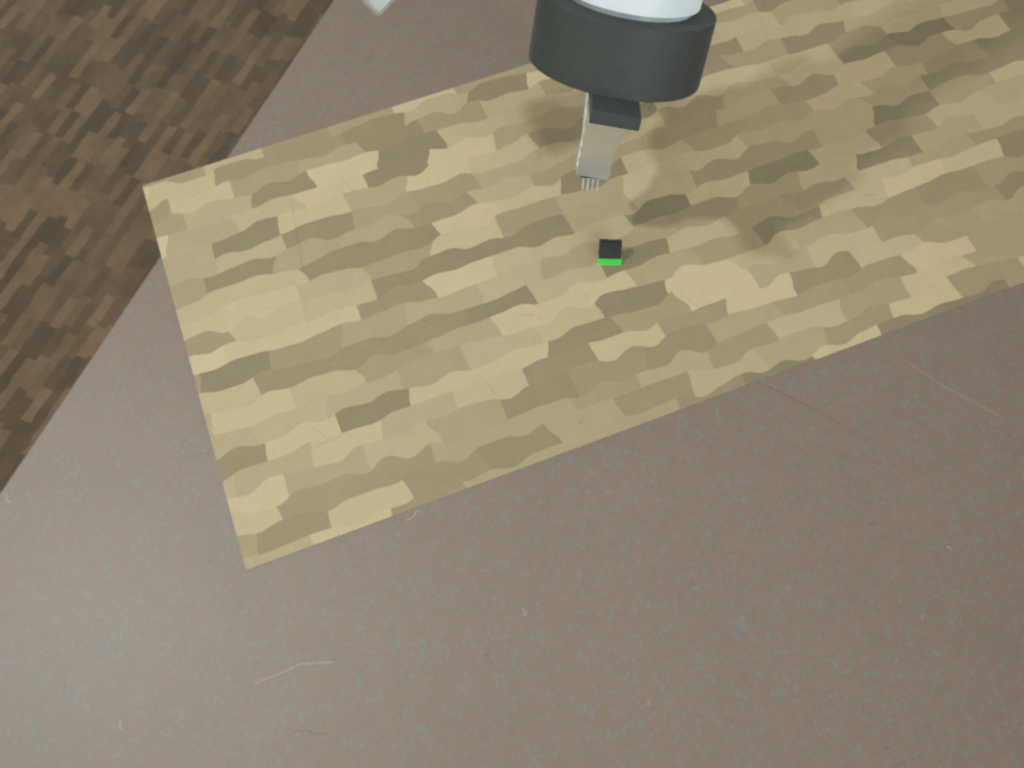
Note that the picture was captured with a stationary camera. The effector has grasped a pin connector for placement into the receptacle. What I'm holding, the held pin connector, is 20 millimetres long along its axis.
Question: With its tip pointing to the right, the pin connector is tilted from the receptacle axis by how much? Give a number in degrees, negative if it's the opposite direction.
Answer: -3
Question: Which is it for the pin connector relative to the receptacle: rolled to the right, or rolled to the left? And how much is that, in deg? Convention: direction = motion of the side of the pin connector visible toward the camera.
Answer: Unclear from this view: probably between 22 deg left and 7 deg right. I'd look again from closer, or from another side.
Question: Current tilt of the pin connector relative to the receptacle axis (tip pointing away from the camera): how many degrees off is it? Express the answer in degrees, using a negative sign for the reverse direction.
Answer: 2
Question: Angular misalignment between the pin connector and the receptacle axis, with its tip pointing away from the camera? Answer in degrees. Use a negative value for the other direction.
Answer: 2
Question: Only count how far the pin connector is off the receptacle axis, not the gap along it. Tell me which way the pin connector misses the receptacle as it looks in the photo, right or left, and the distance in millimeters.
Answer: Left, 13.0 millimeters
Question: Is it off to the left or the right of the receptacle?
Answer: left
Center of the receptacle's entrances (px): (610, 241)
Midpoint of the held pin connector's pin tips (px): (589, 190)
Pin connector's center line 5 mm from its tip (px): (590, 181)
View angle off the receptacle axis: 61 deg
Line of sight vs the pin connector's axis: 63 deg
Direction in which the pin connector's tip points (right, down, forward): [-0.05, 0.78, 0.63]
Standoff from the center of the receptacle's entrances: 30.2 mm
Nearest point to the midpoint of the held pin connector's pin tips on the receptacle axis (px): (614, 190)
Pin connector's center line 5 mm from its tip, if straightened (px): (590, 181)
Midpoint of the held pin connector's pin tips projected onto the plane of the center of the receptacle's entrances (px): (586, 240)
